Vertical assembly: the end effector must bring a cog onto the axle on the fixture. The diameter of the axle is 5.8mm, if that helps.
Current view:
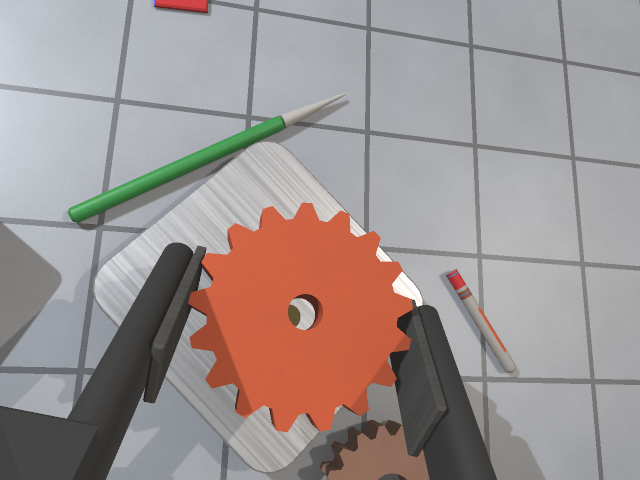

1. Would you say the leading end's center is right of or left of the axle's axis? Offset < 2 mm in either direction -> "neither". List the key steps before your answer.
Leading end at (298, 314), axle at (288, 316)
Gap along the axis ≈ 7.6 mm
Pushed straight on, it lands at (293, 316)
Its miss has a component of 5.0 px right
Scale that way ≈ 4.24 px/mm
Offset = 5.0 / 4.24 = 1.2 mm
Final answer: neither
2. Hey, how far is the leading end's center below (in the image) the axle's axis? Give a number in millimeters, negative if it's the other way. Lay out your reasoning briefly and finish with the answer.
Leading end at (298, 314), axle at (288, 316)
Gap along the axis ≈ 7.6 mm
Pushed straight on, it lands at (293, 316)
Its miss has a component of 0.3 px up in the image
Scale that way ≈ 4.33 px/mm
Offset = 0.3 / 4.33 = 0.1 mm
Final answer: -0.1
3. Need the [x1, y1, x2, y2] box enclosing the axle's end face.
[276, 304, 300, 329]
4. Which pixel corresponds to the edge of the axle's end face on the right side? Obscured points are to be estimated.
(300, 316)
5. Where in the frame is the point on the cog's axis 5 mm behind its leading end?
(302, 313)
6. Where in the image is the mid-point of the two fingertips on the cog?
(301, 296)
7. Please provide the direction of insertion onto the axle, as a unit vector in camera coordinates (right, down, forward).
[-0.21, 0.20, 0.96]
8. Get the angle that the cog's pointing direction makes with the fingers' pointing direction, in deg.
43 degrees
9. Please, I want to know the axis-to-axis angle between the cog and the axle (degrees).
1 degree
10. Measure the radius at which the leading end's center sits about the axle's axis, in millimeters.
1.2 mm
